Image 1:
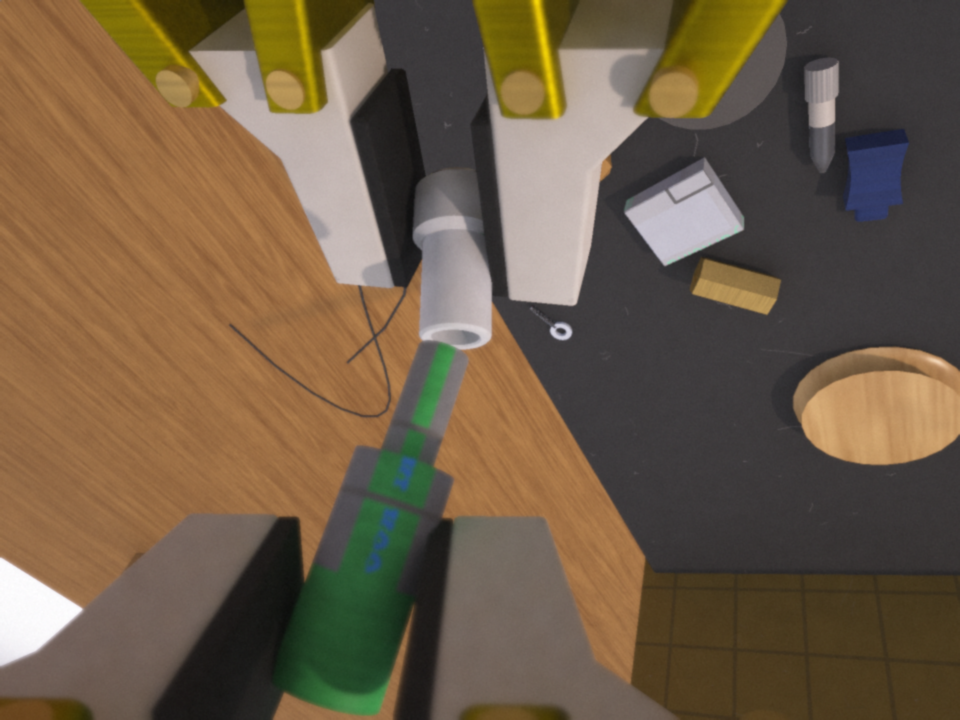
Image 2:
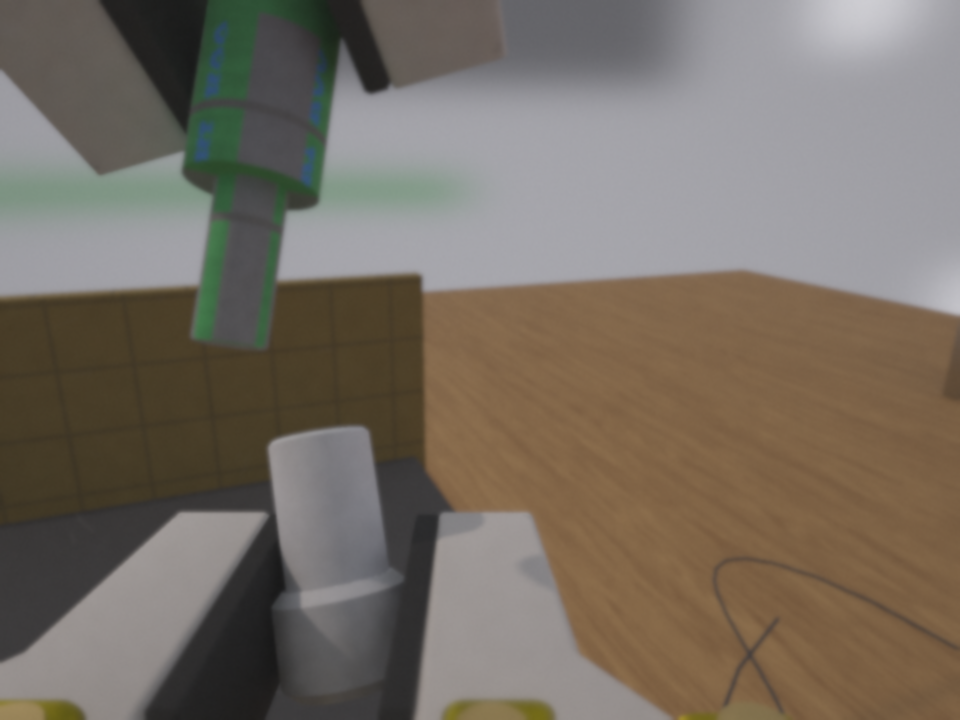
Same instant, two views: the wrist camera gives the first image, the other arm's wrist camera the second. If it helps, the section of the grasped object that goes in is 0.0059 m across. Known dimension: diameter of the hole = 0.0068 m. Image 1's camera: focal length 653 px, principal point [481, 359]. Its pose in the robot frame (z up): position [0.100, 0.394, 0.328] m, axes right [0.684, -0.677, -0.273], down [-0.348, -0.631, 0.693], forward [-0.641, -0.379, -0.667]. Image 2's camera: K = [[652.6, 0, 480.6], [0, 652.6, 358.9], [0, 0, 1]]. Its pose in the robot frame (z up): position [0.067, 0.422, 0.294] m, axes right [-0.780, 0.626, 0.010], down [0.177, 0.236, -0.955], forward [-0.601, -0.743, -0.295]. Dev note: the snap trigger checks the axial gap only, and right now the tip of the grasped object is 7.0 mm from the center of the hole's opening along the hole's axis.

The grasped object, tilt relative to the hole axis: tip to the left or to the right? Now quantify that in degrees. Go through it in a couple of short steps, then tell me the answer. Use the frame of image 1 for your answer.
Tip at [444, 351]
30 mm back along its center line: [348, 624]
If it were straight, that would be at [435, 639]
The difference has a component of 87.8 px to the left
At about 10.18 px/mm, that's 87.8 / 10.18 = 8.6 mm
Its rear end leans asin(8.6 / 30) = 17° that way, so its tip points to the right
Answer: Right, 17 degrees
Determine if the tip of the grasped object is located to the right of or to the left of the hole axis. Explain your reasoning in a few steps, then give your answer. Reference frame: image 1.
Tip at [444, 351], hole at [455, 338]
Gap along the axis ≈ 7.0 mm
Pushed straight in, it lands at [446, 294]
Its miss has a component of 10.3 px to the left
Scale that way ≈ 7.87 px/mm
Offset = 10.3 / 7.87 = 1.3 mm
Answer: Left
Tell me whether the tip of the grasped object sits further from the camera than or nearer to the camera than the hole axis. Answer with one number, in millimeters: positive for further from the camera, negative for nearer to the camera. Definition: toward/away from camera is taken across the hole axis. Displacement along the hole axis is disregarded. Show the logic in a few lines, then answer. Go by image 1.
Image 1: tip at [444, 351], hole at [455, 338]
Image 2: tip at [229, 344], hole at [318, 435]
Let g be the gap along the axis, d the offset away from image 1's camera, and s the offset to the right in image 1
s ≈ -1.3 mm
In image 1 it looks 1.4 mm out along the axis: 0.94 g + 0.34 d = 1.4
In image 2 it looks -6.0 mm across the axis (right is positive): 0.47 d - 0.88 s = -6.0
Solving: g = 7.0 mm, d = -15.2 mm
Answer: -15.2
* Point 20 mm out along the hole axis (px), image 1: [451, 484]
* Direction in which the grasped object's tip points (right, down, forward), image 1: [0.30, -0.90, 0.31]
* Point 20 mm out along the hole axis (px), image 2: [293, 252]
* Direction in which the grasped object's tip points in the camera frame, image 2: [-0.10, 0.99, -0.11]
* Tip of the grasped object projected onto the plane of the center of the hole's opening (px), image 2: [239, 429]
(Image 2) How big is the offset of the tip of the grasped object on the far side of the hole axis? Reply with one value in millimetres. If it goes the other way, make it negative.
-13.6
